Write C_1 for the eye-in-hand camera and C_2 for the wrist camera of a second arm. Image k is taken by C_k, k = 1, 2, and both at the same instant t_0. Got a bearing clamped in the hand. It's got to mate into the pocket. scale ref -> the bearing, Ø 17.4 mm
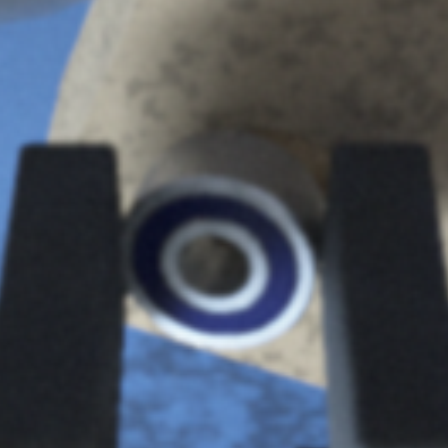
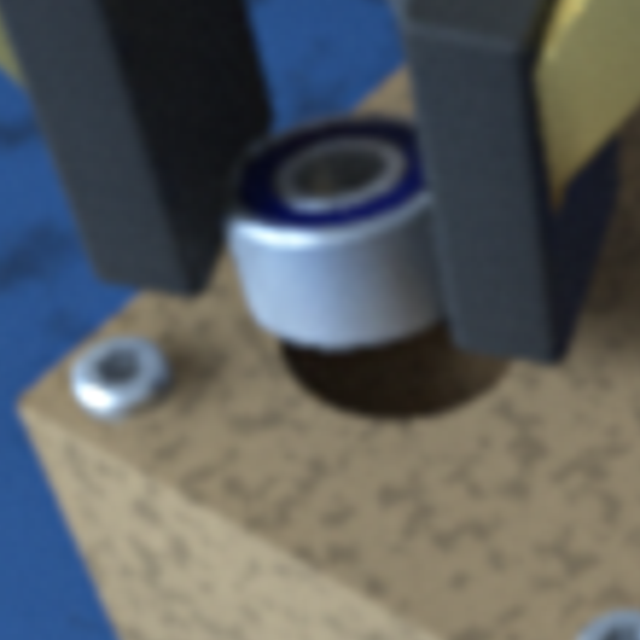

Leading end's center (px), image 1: [231, 216]
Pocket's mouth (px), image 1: [260, 206]
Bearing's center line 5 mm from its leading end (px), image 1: [221, 246]
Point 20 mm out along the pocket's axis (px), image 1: [253, 371]
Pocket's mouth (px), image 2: [404, 328]
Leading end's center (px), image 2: [369, 277]
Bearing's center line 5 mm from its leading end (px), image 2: [351, 215]
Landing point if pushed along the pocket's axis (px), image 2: [376, 308]
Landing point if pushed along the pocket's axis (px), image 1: [233, 193]
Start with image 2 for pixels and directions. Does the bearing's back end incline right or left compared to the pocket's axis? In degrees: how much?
Left, 2°
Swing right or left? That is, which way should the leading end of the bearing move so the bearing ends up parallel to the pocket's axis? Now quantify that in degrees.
Left, 2°
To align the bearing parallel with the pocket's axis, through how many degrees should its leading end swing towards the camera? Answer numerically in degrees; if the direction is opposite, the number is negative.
-13
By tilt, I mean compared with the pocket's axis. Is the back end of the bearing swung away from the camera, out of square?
Yes
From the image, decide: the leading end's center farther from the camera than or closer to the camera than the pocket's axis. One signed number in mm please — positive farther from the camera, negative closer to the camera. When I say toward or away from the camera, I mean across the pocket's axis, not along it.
2.5
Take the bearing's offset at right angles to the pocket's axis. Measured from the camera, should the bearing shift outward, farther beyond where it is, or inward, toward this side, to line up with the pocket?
Inward
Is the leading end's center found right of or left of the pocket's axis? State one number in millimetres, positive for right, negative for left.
-1.7
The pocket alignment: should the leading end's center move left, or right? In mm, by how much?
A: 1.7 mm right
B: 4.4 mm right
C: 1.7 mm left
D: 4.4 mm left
A
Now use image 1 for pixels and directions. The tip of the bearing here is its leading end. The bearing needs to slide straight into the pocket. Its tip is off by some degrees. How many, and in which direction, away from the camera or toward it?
11 degrees, away from the camera.
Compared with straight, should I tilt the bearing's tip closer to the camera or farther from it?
Closer to the camera.
